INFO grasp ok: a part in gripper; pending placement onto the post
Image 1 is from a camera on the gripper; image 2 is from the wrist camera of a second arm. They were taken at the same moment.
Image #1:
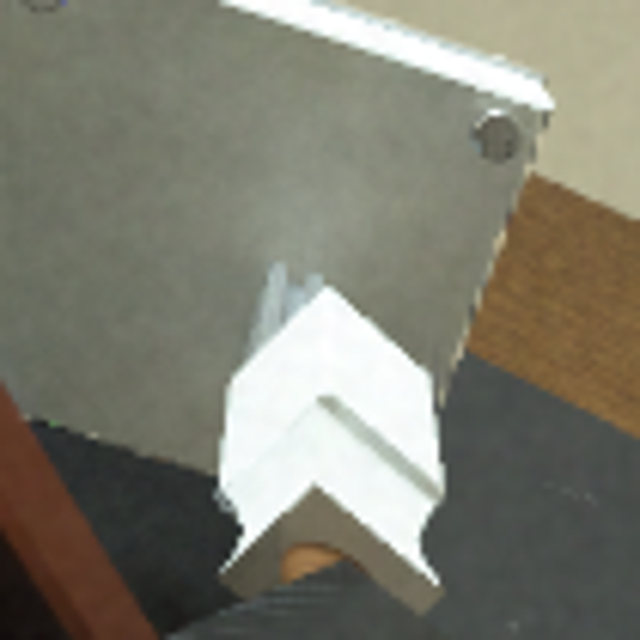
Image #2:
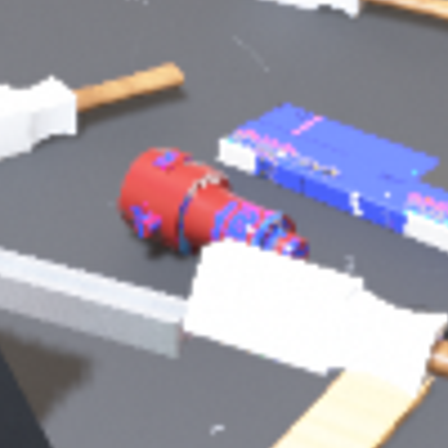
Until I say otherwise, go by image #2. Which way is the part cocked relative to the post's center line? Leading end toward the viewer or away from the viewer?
toward
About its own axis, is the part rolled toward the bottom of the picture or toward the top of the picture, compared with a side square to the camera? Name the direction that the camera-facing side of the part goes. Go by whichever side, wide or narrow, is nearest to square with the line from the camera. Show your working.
Across its leading end, its midline runs from (194, 324) to (216, 242)
Square to the camera, that would run from (192, 325) to (218, 242)
So it's rolled about 11° toward the bottom of the picture
So: down
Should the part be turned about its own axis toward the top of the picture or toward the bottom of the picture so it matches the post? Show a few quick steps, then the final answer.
Across its leading end, its midline runs from (194, 324) to (216, 242)
Matched to the post, that would run from (200, 318) to (210, 248)
So it's rolled about 25° toward the top of the picture
So: down
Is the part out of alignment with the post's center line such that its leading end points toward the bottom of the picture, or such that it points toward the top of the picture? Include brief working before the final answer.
Leading end at (205, 283)
30 mm back along its center line: (379, 338)
If it were straight, that would be at (379, 330)
The difference has a component of 7.5 px toward the bottom of the picture
At about 6.3 px/mm, that's 7.5 / 6.3 = 1.2 mm
Its rear end leans asin(1.2 / 30) = 2° that way, so its leading end points toward the top of the picture
So: up
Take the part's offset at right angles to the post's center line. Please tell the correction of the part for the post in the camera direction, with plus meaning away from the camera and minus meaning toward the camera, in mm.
+1.8 mm
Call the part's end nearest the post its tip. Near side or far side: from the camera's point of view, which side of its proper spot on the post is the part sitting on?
Near side
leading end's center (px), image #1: (329, 382)
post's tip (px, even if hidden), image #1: (271, 436)
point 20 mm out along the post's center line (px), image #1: (261, 515)
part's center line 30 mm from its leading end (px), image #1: (330, 531)
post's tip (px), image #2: (185, 330)
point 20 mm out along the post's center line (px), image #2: (298, 361)
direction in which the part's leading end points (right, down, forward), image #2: [-0.92, -0.30, 0.25]
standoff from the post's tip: 1.8 mm
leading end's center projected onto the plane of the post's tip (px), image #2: (195, 281)
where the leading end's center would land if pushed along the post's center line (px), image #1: (330, 376)
